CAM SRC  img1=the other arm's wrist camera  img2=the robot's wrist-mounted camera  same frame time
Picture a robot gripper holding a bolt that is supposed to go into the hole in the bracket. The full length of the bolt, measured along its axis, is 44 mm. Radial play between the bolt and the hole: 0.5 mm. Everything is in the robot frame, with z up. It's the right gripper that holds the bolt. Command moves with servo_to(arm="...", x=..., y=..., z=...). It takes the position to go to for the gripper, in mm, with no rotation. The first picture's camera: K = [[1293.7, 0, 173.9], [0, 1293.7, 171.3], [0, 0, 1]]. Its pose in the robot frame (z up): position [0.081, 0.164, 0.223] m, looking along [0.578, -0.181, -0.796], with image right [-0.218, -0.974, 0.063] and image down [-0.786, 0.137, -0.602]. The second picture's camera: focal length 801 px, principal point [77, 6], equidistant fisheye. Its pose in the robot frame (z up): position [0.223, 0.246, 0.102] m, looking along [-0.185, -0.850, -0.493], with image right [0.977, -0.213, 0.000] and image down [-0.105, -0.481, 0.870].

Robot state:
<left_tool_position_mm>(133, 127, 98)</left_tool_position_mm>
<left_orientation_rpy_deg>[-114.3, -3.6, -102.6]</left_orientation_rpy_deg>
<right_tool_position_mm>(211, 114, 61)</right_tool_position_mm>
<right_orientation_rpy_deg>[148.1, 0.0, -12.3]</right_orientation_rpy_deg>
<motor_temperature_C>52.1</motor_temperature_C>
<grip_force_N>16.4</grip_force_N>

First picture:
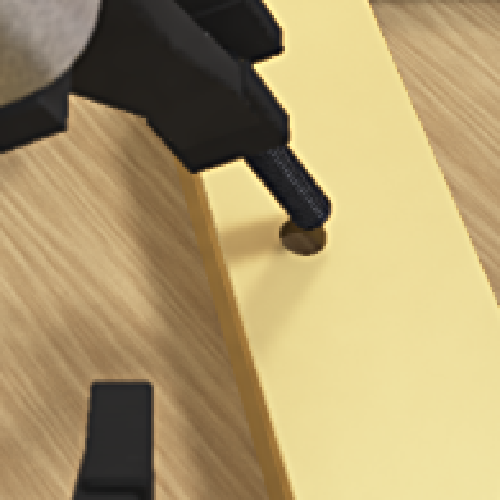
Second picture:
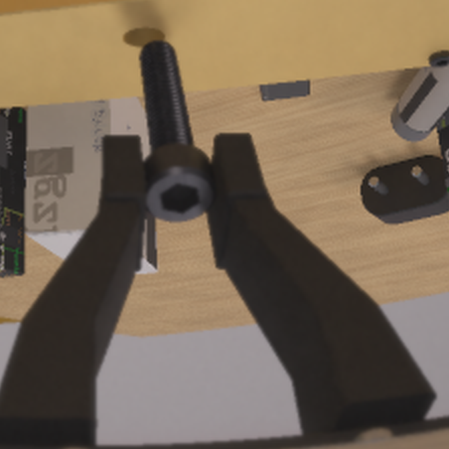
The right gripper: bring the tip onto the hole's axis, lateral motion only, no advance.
servo_to(arm="right", x=209, y=116, z=61)
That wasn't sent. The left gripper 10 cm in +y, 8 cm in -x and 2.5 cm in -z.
servo_to(arm="left", x=53, y=227, z=73)
